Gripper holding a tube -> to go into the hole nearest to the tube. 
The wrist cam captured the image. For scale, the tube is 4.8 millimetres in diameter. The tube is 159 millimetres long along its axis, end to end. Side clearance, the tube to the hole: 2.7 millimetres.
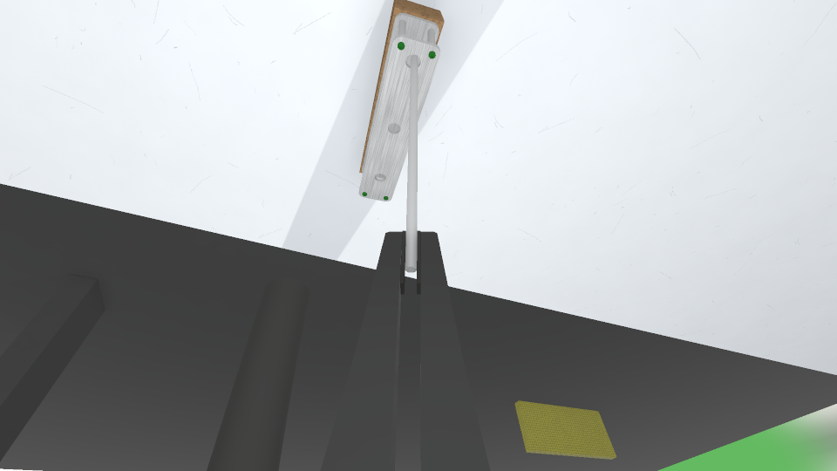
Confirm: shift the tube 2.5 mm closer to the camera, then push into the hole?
No. That move goes the wrong way. Move the tube 2.5 mm farther from the camera. Then slide it straight in.
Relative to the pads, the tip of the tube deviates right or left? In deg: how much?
0.0 deg
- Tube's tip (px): (414, 58)
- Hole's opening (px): (413, 61)
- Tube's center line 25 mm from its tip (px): (414, 79)
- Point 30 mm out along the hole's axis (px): (412, 87)
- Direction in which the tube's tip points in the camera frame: [0.00, -0.81, 0.59]
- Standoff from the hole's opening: 0.3 mm
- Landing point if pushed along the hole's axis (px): (414, 58)
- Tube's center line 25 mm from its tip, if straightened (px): (414, 79)
